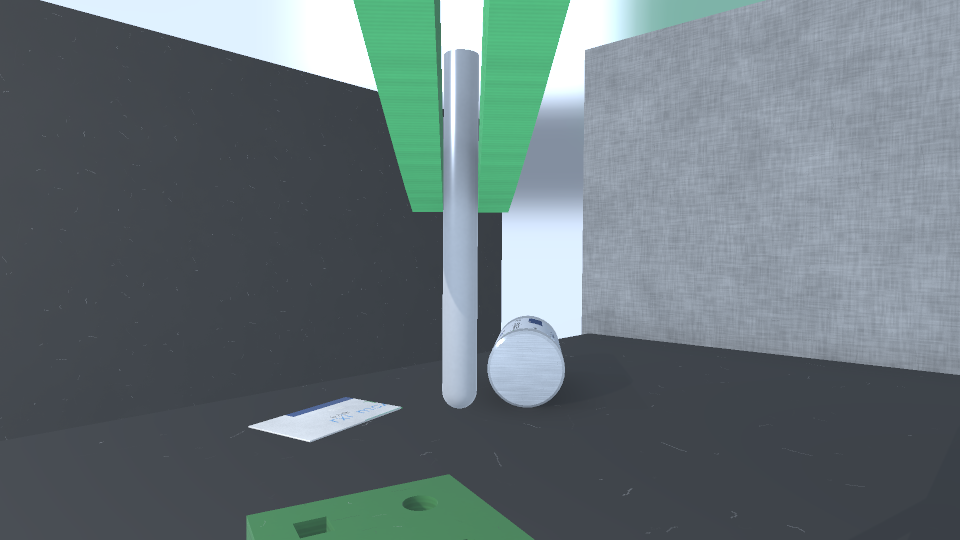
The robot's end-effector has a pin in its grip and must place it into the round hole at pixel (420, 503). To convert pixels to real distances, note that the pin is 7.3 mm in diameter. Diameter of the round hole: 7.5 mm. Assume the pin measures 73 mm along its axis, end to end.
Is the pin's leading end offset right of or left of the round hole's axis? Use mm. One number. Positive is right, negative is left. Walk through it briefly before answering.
Tip at [459, 407], round hole at [420, 503]
Gap along the axis ≈ 20.3 mm
Pushed straight in, it lands at [458, 502]
Its miss has a component of 38.6 px right
Scale that way ≈ 4.76 px/mm
Offset = 38.6 / 4.76 = 8.1 mm
Answer: +8.1
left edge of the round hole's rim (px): [402, 503]
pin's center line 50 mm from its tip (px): [460, 168]
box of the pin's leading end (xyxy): [451, 405, 467, 409]
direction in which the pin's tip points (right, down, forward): [-0.01, 1.00, 0.02]
